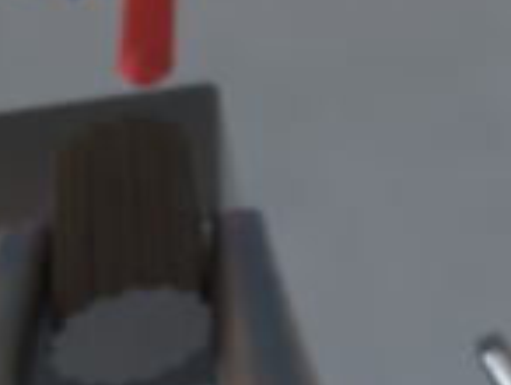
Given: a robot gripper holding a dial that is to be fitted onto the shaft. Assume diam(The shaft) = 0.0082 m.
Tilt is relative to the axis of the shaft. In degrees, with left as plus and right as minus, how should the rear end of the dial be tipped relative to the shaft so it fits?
+7°
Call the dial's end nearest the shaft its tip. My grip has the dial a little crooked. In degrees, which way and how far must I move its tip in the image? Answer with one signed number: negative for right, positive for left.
-7°
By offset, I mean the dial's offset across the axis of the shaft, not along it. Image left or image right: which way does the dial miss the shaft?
Image left
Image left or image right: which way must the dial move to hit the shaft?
Image right
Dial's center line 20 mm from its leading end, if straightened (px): (111, 327)
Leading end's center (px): (123, 161)
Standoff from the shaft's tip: 9.3 mm
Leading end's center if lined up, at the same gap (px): (141, 139)
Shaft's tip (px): (145, 77)
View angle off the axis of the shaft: 53°
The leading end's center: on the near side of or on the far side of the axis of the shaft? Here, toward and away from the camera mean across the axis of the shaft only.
Far side
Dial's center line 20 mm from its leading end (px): (132, 324)
